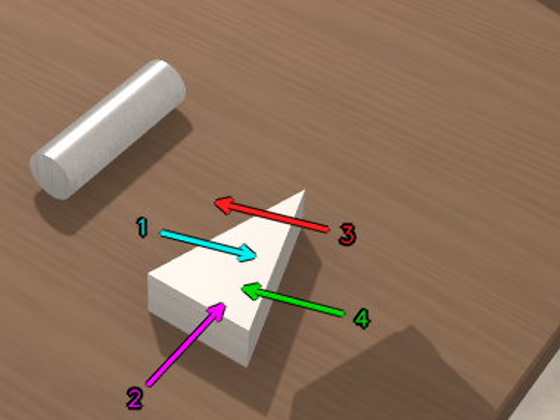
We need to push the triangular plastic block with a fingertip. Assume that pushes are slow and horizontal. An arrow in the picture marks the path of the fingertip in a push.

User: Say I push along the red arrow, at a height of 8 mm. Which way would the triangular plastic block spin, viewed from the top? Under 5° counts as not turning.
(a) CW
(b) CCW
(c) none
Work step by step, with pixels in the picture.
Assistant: The push goes from (326, 229) to (217, 202).
In the picture, it goes mostly left.
The center of mass is at (234, 281). Projected to the push's height, it's at (233, 290).
The push's line passes above the center of mass.
Pushing left, above the center of mass, turns it counterclockwise.
Answer: b
